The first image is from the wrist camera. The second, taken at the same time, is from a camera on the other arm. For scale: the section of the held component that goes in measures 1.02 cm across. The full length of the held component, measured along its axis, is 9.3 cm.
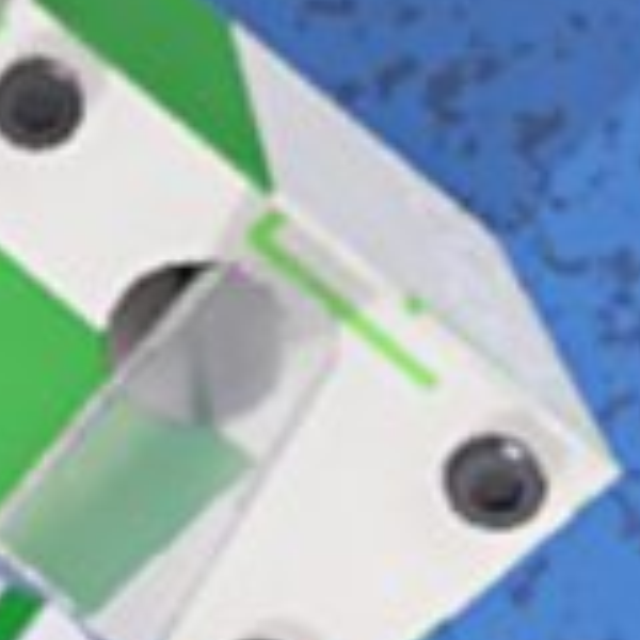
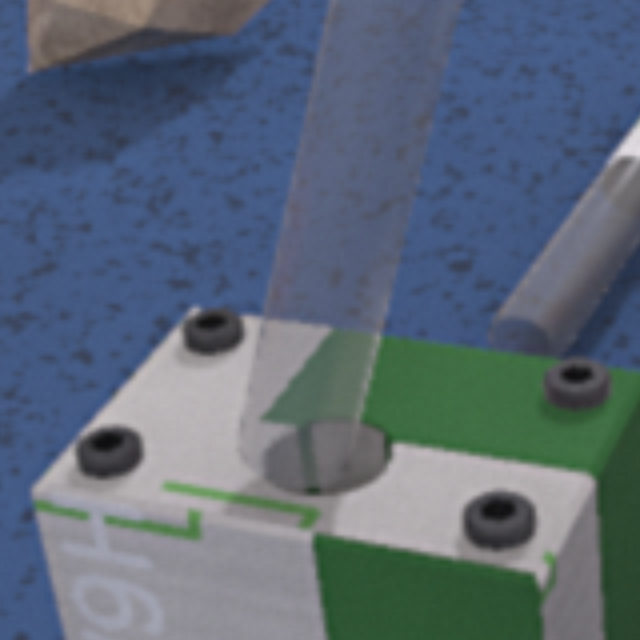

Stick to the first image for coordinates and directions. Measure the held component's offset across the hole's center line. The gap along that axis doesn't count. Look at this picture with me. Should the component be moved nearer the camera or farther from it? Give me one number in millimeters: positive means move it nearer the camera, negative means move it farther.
-1.4 mm
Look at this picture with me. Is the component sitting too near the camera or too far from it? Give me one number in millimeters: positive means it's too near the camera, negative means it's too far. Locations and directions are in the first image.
+1.4 mm
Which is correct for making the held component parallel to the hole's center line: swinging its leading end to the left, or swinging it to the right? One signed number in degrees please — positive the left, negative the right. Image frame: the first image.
18.3
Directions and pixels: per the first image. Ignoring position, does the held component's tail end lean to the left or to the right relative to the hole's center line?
left
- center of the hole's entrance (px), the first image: (195, 344)
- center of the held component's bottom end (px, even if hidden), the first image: (261, 330)
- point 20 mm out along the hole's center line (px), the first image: (213, 486)
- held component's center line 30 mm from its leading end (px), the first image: (114, 531)
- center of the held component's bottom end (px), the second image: (290, 460)
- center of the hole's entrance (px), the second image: (328, 455)
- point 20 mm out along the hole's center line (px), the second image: (302, 266)
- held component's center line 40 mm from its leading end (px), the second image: (386, 40)
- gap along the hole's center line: 0.21 cm
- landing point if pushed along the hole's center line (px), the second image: (293, 479)
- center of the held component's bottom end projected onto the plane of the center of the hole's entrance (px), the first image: (258, 317)
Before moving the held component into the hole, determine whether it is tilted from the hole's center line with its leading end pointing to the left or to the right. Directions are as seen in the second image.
left
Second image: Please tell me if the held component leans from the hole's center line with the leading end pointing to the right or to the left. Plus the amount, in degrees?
left, 18.4 degrees
